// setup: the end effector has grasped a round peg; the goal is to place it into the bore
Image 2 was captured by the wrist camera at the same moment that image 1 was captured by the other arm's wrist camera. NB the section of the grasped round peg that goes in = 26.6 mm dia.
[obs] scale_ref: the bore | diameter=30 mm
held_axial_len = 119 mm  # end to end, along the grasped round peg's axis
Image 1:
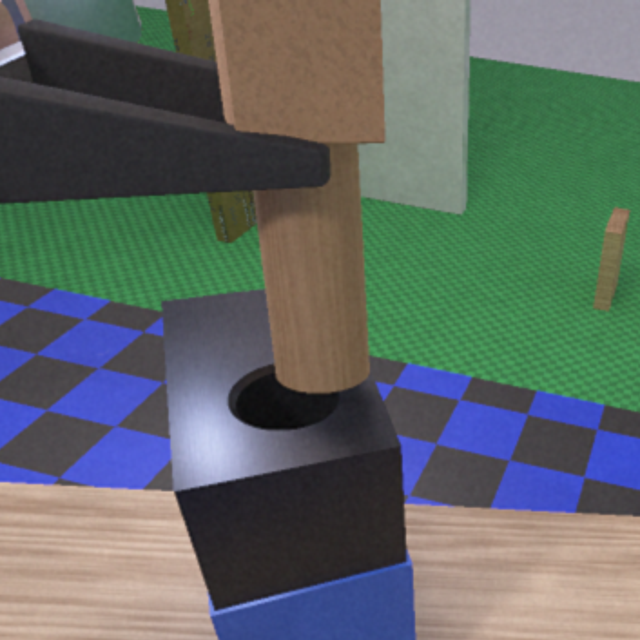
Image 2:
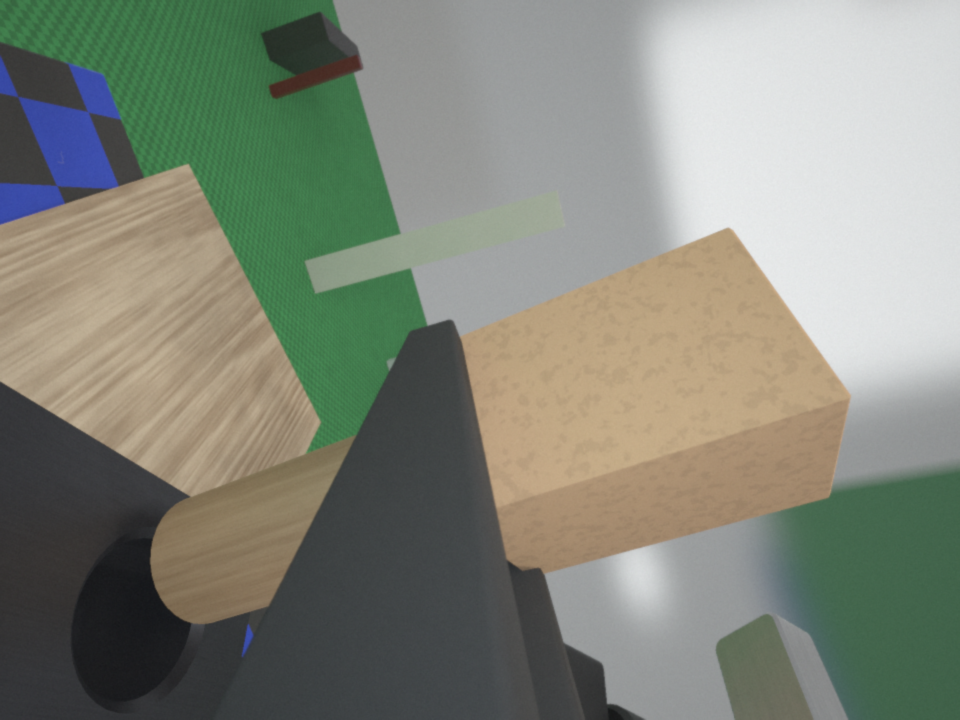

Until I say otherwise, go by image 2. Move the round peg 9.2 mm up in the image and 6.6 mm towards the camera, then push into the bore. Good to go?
No. That move goes the wrong way. Tilt the round peg's back end 6 degrees down in the image and 7 degrees away from the camera, pivoting on its leading end. Move the round peg 9.2 mm down in the image and 6.6 mm towards the camera. Then slide it straight in.
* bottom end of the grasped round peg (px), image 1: (323, 371)
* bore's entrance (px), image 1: (287, 394)
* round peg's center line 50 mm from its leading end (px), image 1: (308, 198)
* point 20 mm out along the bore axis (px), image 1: (277, 337)
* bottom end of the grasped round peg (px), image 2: (205, 557)
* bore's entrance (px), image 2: (148, 613)
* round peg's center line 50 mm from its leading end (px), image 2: (406, 489)
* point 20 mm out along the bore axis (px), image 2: (236, 599)
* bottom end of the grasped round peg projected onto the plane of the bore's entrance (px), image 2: (173, 562)
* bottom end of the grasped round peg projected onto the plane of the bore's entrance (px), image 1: (326, 393)

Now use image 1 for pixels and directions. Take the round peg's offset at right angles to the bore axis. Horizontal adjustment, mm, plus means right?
-11.1 mm

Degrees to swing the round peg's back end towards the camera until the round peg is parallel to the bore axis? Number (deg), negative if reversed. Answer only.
9

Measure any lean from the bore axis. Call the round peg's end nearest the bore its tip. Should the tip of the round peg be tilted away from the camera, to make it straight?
Yes
